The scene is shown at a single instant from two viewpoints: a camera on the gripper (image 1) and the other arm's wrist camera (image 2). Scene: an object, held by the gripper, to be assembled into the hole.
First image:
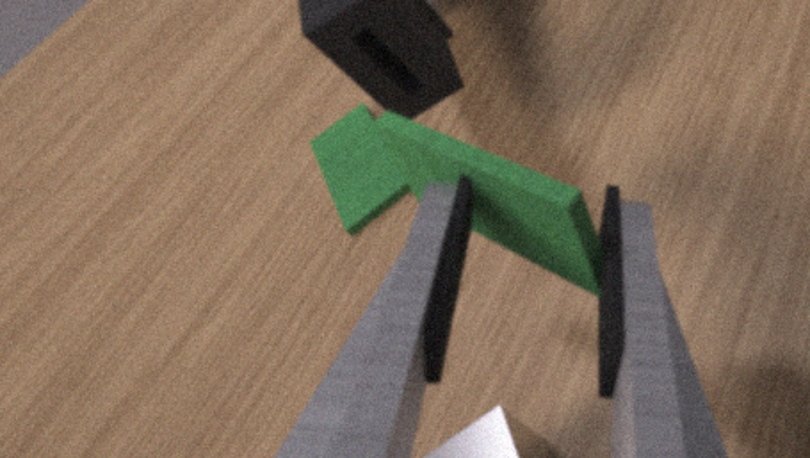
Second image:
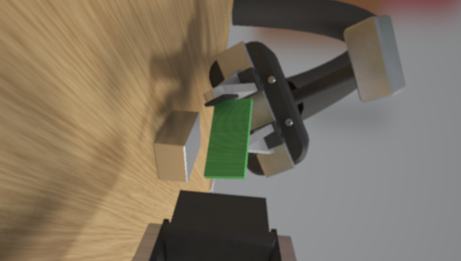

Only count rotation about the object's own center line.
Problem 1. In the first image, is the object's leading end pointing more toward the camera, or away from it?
Away

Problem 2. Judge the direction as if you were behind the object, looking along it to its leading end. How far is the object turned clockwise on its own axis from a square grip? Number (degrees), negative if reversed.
-32.4

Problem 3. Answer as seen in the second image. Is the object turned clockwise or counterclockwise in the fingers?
Clockwise

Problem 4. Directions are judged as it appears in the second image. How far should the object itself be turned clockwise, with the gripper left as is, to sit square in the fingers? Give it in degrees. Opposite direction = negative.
-32.4

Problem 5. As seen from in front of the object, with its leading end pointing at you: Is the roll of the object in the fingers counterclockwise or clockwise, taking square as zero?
Clockwise
